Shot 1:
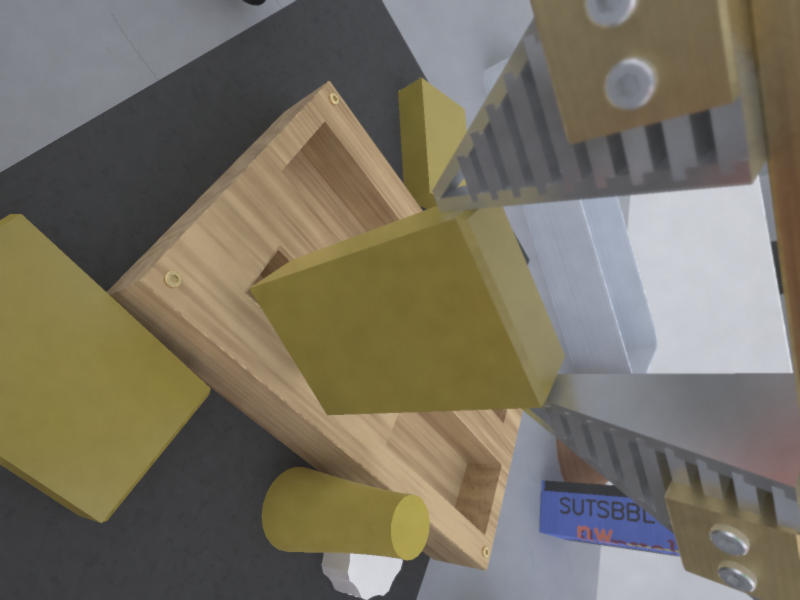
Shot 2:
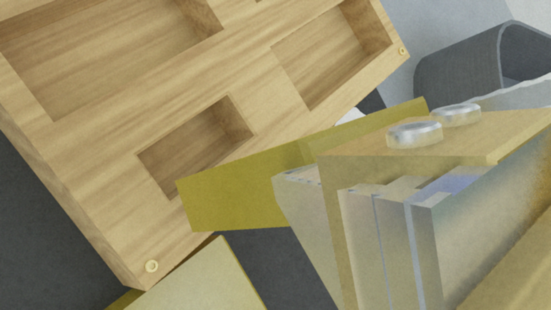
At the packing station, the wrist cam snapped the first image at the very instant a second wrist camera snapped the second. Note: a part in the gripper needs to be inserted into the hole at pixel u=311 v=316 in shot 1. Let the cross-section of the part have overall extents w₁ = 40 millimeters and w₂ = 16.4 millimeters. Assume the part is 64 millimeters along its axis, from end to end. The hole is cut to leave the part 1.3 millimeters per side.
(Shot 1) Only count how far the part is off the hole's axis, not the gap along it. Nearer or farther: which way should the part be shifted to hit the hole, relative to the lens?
Farther
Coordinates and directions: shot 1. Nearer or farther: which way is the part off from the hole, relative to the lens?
Nearer
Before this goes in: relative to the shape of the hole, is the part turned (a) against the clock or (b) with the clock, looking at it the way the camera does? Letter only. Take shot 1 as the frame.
b
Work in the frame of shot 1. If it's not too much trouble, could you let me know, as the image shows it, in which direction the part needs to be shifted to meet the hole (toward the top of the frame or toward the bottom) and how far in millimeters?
Toward the top of the frame, 5.9 mm
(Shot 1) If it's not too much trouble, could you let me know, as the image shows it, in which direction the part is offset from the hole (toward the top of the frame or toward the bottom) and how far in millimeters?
Toward the bottom of the frame, 5.9 mm
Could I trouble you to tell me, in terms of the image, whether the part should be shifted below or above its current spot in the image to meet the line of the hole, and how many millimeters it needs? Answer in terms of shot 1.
Above, 5.9 mm
